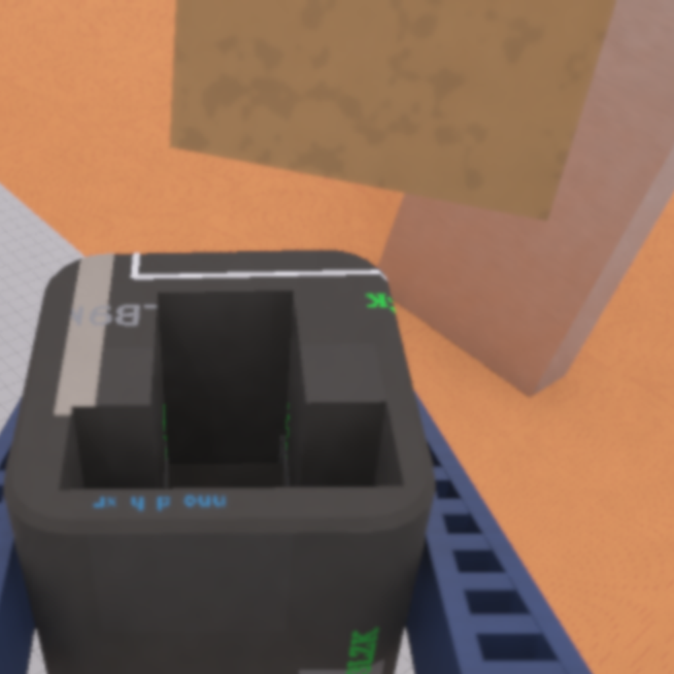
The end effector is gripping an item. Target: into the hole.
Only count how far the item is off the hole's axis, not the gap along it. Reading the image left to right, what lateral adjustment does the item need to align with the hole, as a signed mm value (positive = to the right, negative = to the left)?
-15.6 mm

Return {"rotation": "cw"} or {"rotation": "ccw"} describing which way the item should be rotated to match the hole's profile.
{"rotation": "ccw"}

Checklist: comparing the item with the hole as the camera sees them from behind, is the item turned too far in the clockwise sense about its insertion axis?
Yes

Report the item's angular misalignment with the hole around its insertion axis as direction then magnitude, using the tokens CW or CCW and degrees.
CW 20.8

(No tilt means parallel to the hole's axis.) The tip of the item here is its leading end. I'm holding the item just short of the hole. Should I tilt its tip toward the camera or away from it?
Away from the camera.

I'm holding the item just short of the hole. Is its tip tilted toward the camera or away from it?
Toward the camera.

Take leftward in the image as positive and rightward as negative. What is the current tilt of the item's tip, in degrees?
4.2°

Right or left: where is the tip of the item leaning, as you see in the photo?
left

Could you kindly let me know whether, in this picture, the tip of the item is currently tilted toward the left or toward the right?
The tip is tilted toward the left.
